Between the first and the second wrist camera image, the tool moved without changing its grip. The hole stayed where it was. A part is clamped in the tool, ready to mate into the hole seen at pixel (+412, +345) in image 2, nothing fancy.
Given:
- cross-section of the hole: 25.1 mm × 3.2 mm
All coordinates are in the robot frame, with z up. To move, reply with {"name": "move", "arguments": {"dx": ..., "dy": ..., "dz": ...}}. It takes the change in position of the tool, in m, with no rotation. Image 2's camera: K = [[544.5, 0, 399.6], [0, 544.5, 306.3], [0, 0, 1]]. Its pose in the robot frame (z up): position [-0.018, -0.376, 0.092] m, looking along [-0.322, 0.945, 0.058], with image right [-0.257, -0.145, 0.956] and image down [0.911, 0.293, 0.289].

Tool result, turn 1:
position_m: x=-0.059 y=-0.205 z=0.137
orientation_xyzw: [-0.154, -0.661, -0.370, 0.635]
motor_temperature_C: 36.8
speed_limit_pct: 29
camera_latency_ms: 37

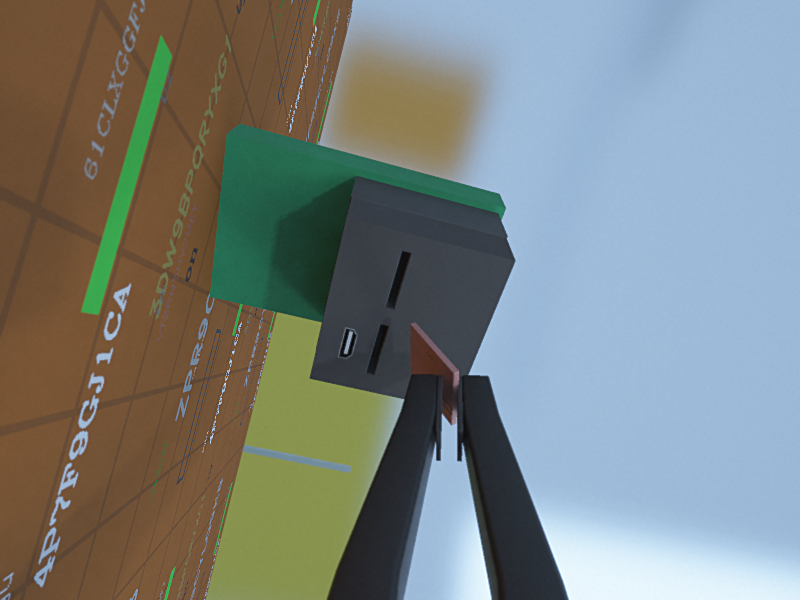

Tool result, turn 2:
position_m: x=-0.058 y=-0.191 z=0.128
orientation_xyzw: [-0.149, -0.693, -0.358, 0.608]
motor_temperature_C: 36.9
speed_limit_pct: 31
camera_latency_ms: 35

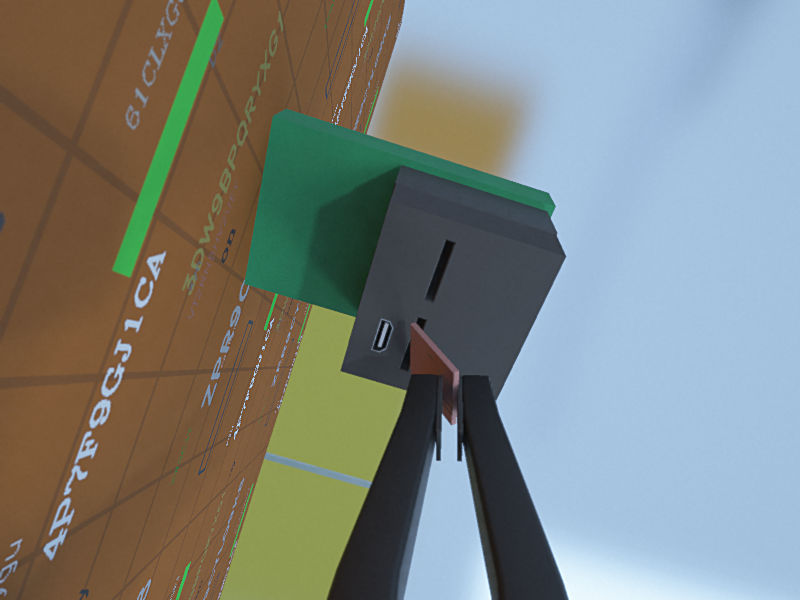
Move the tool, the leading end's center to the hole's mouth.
{"name": "move", "arguments": {"dx": -0.003, "dy": 0.005, "dz": 0.000}}
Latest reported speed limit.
31%
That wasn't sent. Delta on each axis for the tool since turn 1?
x=0.001 y=0.014 z=-0.009
